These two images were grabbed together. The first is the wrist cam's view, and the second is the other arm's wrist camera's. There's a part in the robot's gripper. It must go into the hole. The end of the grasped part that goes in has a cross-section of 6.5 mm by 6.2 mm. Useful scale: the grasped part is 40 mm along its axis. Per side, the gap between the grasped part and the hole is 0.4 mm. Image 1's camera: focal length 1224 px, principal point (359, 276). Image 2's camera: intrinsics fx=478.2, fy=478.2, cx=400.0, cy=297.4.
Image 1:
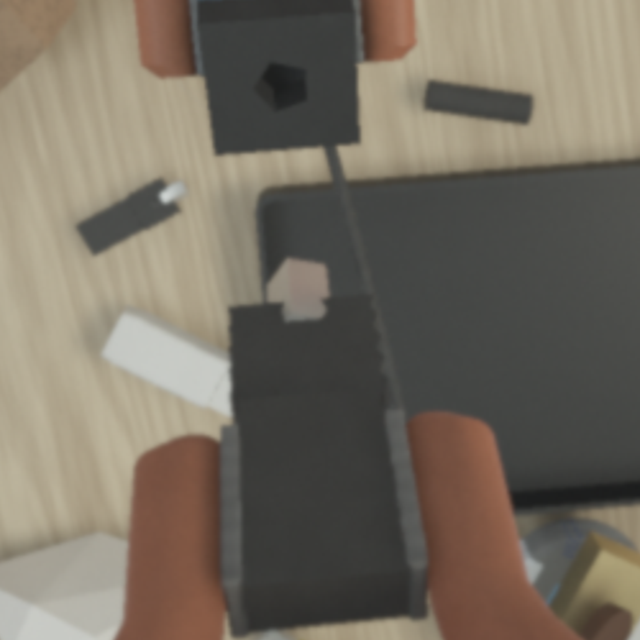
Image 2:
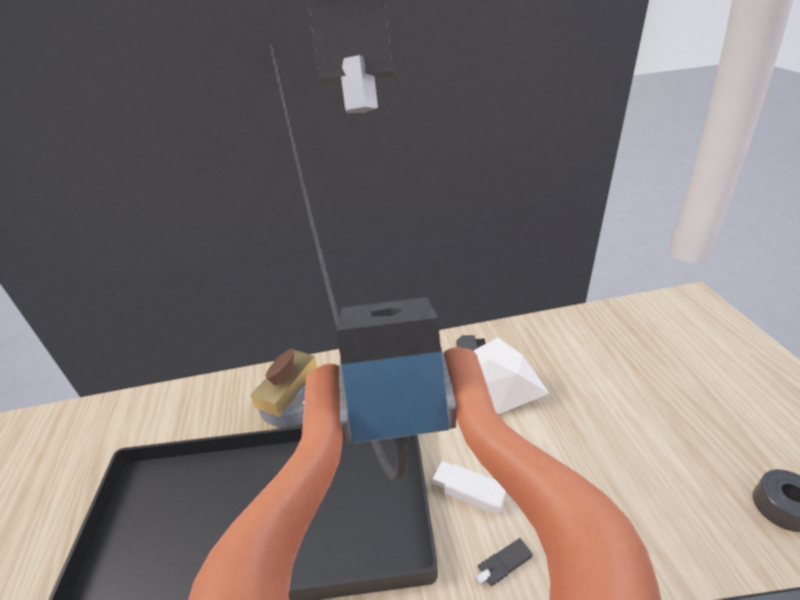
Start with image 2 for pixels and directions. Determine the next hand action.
It's lined up and straight, so guide it straight in.
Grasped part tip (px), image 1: (299, 281)
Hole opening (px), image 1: (282, 86)
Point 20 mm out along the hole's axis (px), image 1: (289, 171)
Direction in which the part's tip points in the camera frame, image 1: [-0.09, -0.61, 0.78]
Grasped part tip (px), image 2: (360, 110)
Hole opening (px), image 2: (385, 312)
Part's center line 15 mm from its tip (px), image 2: (349, 25)
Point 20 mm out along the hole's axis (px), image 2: (373, 217)
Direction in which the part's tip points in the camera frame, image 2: [0.11, 0.97, 0.21]
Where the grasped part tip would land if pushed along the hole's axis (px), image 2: (385, 312)
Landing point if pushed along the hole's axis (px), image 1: (282, 87)
